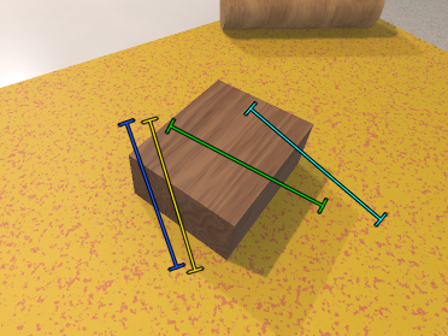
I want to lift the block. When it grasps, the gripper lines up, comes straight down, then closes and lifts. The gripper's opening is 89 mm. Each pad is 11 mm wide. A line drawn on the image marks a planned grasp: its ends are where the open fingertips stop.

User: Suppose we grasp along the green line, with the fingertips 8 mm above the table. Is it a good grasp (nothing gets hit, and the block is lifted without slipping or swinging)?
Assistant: Yes.
